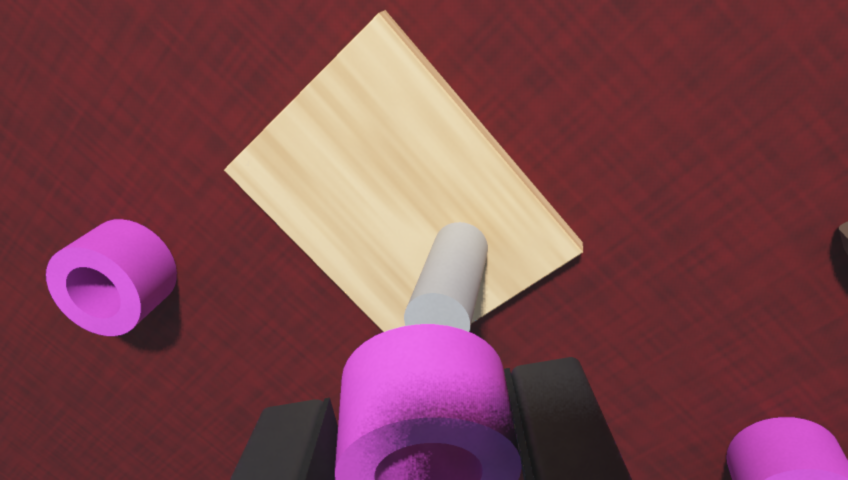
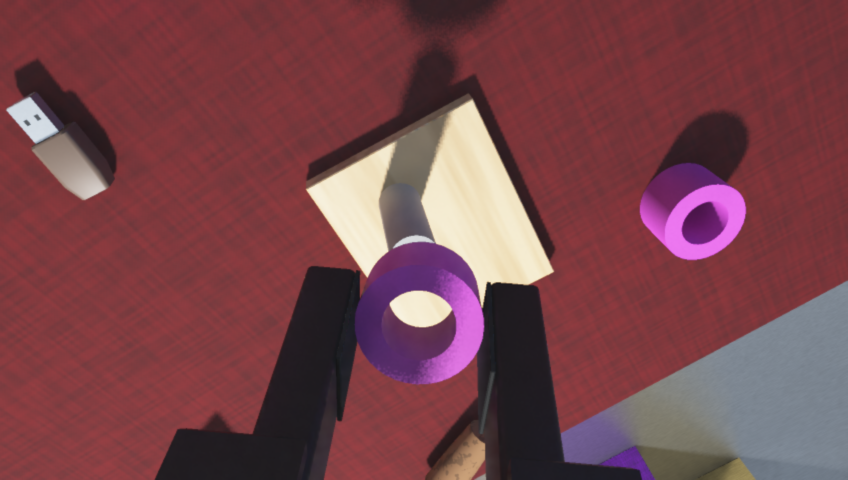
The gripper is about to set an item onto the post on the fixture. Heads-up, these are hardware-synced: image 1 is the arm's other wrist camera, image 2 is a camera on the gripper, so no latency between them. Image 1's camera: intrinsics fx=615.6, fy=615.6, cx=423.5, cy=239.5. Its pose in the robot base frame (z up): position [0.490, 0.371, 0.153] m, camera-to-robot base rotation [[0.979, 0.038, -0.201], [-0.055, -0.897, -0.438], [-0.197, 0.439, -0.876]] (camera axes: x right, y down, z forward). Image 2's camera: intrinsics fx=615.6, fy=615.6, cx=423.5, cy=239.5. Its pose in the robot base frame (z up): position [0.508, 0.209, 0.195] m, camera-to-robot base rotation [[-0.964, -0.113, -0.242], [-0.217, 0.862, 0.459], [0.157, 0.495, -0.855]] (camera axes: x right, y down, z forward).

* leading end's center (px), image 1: [423, 380]
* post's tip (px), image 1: [436, 322]
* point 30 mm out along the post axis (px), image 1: [406, 417]
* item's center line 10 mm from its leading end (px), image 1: [425, 425]
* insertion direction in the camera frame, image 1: [0.20, -0.44, 0.88]
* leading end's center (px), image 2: [421, 296]
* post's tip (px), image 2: [414, 257]
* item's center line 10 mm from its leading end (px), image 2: [420, 310]
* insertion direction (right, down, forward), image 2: [-0.16, -0.49, 0.85]
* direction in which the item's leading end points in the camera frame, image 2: [0.03, -0.27, 0.96]
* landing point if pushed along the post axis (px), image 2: [411, 257]
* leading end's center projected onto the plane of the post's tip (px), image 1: [441, 321]
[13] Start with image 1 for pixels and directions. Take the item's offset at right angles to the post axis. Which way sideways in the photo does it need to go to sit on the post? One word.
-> left
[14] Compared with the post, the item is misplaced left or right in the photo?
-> Right
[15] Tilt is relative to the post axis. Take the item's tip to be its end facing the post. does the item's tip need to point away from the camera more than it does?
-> yes
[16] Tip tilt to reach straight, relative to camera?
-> 7° away from the camera.
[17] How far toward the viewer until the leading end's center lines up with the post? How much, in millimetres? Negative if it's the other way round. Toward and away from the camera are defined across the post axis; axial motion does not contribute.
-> 0
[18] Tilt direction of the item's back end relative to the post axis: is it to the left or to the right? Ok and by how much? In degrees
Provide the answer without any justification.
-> 16° right
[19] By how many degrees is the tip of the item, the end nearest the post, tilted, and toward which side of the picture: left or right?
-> 16° to the left
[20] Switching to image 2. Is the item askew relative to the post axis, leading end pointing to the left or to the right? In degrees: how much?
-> 7° right
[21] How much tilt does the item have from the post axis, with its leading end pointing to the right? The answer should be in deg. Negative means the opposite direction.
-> 7
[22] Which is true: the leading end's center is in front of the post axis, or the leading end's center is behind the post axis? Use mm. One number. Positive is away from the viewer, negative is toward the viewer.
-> 0
